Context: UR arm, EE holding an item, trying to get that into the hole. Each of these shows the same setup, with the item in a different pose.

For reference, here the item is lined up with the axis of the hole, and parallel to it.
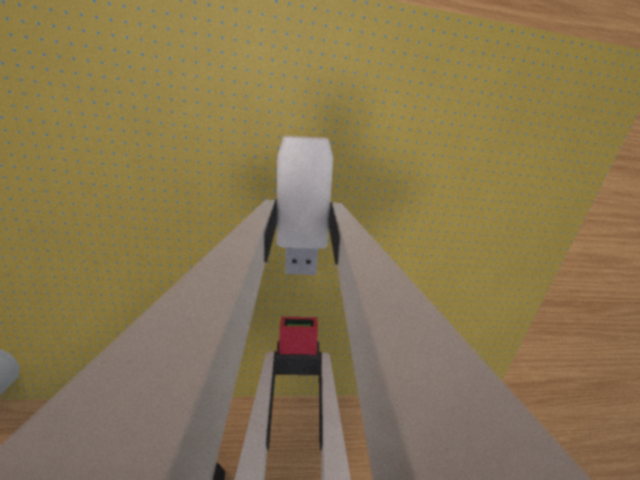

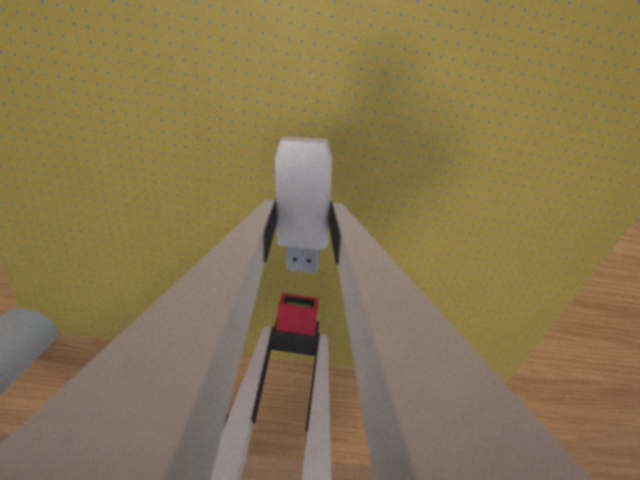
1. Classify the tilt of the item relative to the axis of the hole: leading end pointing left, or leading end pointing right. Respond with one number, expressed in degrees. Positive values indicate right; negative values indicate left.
4.6

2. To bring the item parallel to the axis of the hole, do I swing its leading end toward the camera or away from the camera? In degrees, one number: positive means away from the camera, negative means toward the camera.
-0.2

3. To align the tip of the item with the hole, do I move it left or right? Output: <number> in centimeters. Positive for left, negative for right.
0.01

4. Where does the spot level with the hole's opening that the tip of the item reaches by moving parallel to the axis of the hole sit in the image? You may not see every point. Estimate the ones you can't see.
(300, 292)

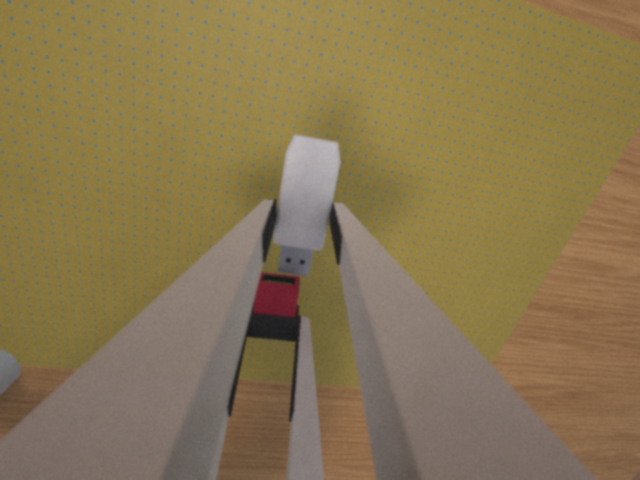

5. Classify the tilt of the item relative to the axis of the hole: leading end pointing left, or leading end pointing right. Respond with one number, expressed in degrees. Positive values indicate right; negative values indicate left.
-1.6

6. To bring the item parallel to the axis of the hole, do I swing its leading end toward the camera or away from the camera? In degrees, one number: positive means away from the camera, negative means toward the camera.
1.3

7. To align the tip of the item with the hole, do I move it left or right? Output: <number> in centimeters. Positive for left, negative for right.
0.50

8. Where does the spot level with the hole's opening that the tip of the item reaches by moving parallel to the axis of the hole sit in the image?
(293, 272)
